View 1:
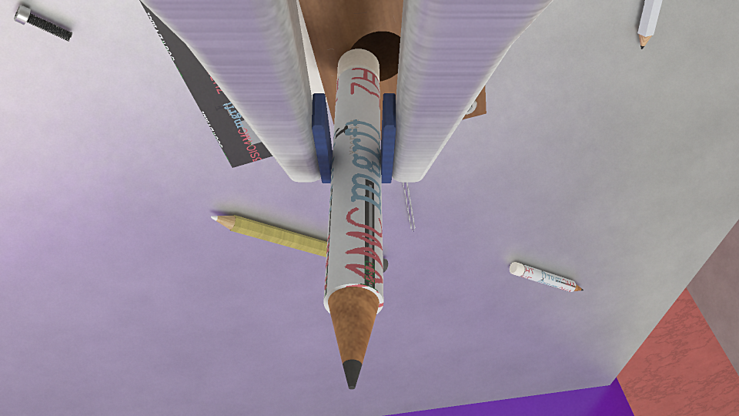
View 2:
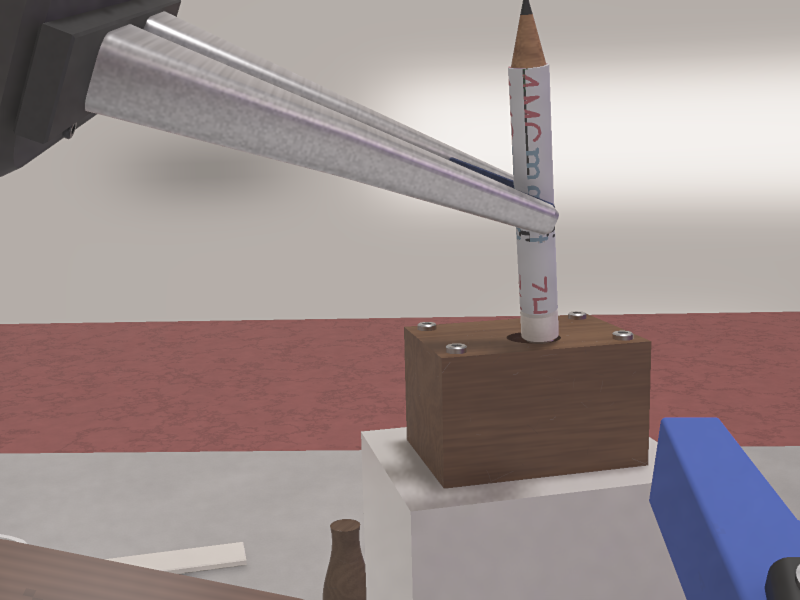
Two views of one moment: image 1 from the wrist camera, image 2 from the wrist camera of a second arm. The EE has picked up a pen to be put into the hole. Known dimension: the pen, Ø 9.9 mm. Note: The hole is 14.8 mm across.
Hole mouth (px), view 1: (378, 57)
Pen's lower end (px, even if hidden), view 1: (358, 64)
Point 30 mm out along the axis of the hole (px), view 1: (405, 142)
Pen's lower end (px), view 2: (540, 337)
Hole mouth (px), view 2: (533, 337)
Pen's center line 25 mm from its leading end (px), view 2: (536, 249)
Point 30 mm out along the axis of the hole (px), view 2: (533, 227)
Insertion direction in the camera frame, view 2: [0.02, 0.98, 0.18]
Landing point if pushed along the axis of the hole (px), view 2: (540, 341)
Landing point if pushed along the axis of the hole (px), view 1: (357, 62)
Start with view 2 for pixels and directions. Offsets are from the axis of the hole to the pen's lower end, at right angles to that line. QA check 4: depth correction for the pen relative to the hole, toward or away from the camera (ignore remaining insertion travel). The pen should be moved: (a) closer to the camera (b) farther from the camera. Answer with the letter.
b
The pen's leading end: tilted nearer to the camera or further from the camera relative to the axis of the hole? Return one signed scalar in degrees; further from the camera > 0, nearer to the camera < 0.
11
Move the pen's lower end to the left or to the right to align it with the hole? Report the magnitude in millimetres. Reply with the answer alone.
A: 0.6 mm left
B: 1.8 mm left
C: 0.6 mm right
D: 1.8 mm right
B
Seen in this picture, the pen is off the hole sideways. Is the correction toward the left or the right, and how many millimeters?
Toward the left, 1.8 mm
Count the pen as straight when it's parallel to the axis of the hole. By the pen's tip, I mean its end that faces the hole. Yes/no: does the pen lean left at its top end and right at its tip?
yes
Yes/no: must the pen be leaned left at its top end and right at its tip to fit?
no
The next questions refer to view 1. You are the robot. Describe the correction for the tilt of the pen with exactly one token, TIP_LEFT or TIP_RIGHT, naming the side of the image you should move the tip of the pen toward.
TIP_LEFT
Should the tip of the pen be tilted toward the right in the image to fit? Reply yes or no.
no
